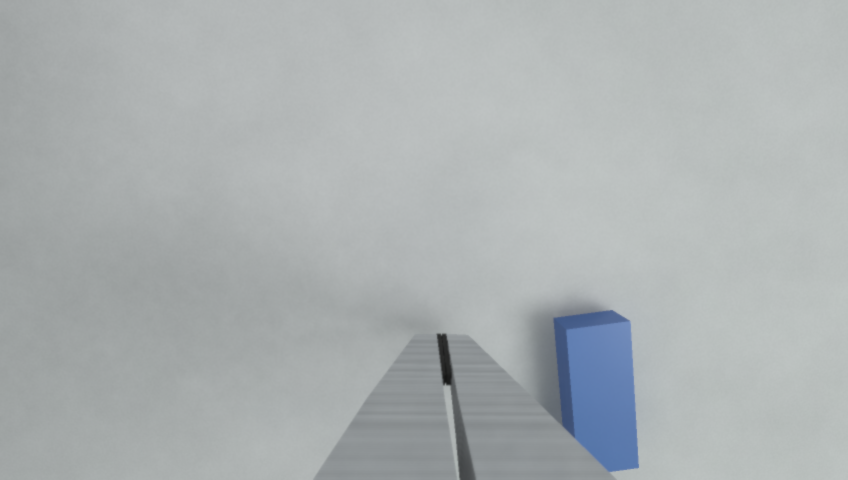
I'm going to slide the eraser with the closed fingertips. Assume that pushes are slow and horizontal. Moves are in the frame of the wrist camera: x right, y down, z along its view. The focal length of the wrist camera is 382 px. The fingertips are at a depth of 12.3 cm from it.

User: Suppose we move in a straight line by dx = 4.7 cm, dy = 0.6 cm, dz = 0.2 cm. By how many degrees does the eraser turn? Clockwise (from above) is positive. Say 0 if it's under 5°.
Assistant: 28
